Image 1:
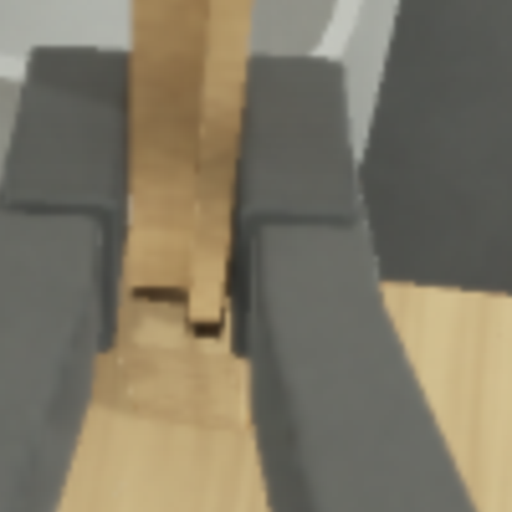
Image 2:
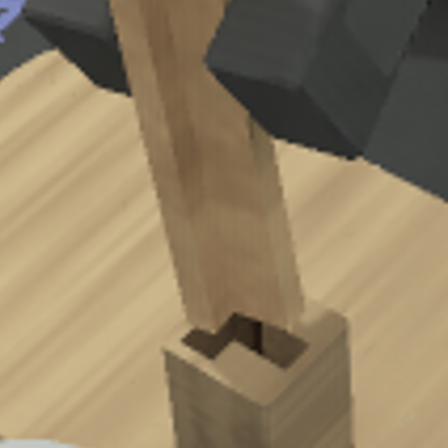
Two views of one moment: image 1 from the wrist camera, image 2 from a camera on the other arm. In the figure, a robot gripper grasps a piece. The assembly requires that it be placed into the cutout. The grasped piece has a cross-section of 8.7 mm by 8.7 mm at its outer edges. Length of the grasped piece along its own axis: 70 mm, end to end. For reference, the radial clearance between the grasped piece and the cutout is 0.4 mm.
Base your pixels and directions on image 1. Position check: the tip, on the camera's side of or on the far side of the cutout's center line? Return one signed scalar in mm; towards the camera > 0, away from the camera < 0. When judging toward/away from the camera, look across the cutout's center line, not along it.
0
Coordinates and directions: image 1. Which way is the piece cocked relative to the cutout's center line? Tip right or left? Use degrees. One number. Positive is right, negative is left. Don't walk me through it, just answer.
-6
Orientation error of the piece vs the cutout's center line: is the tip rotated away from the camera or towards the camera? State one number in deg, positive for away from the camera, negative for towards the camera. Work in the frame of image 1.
3
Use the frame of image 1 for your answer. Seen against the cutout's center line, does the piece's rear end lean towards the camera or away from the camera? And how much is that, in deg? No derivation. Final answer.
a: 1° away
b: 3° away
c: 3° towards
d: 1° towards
c
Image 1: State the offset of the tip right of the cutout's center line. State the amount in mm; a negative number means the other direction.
0
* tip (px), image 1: (176, 273)
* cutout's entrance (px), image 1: (181, 286)
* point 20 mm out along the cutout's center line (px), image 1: (158, 193)
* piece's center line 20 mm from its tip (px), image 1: (180, 182)
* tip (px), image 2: (255, 306)
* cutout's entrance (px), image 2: (255, 332)
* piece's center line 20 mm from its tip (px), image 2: (218, 130)
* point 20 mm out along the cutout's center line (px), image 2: (241, 172)
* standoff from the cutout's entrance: 3 mm
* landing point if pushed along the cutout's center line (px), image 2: (257, 331)
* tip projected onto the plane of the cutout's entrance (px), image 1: (179, 288)
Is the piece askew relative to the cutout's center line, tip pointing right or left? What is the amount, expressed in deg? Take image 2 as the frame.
5° right
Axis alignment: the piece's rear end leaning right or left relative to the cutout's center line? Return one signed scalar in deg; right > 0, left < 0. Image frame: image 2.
-5
